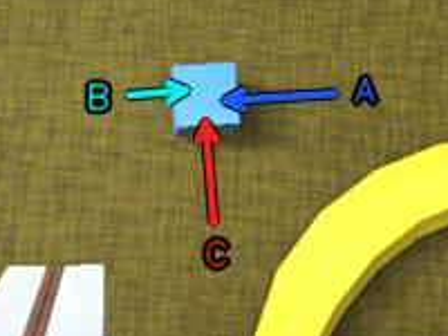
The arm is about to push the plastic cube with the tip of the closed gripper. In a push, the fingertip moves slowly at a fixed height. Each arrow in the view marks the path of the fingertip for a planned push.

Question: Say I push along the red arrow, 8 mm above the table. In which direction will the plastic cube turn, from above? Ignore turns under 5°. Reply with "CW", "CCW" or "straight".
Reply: straight
